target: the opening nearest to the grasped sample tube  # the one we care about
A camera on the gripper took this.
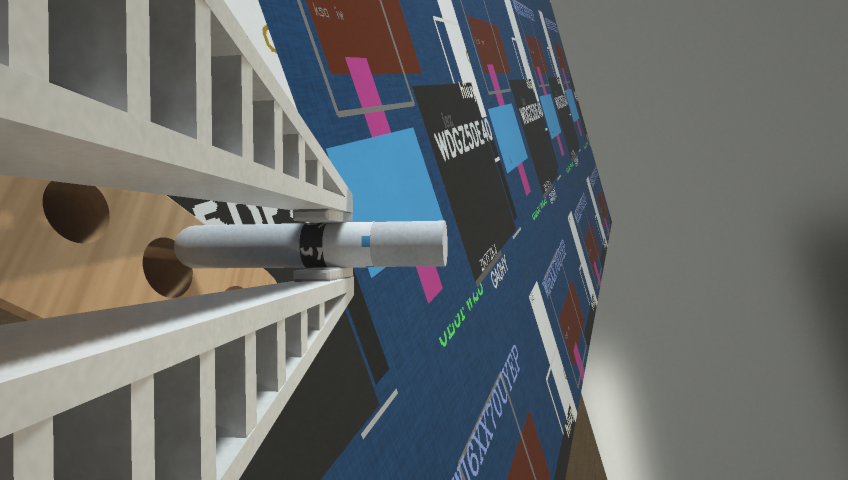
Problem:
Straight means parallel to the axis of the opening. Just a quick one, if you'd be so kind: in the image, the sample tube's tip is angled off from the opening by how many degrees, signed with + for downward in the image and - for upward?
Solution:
-15°
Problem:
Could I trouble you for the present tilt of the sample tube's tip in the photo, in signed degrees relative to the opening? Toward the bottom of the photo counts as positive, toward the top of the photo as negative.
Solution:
-15°
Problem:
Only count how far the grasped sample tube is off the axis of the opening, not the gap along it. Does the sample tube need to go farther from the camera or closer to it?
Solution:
Closer to the camera, by 2 mm.
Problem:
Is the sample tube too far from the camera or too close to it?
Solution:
Too far from the camera, by 2 mm.
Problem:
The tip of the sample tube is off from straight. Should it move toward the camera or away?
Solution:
away
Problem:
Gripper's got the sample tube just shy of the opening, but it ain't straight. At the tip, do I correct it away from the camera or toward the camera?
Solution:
Away
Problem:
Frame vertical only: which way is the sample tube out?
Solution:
Toward the top
